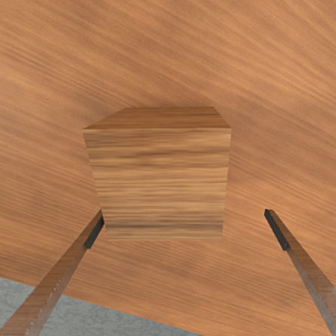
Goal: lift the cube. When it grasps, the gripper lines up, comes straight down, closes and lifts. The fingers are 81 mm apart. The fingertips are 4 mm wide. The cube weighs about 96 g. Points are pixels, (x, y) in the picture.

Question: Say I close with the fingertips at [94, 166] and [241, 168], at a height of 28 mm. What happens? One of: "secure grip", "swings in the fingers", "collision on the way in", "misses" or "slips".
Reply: secure grip
